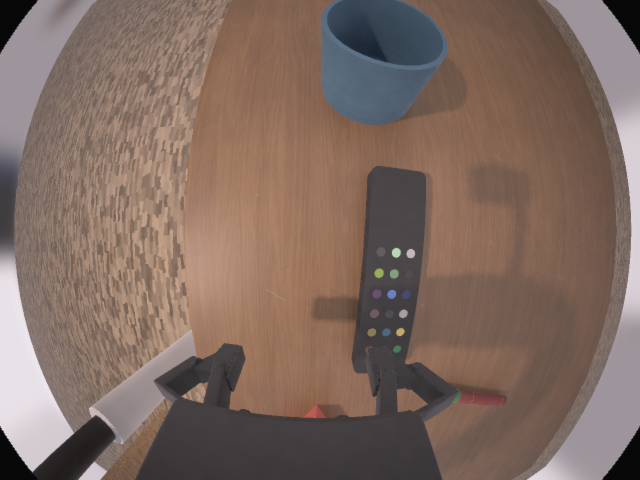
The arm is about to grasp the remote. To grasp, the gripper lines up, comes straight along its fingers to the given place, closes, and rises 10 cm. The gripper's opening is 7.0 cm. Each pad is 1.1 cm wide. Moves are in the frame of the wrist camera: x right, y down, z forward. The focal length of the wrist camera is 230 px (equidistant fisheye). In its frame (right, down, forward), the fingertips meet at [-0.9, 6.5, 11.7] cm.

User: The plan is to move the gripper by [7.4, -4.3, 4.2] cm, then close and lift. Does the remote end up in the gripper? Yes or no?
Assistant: No
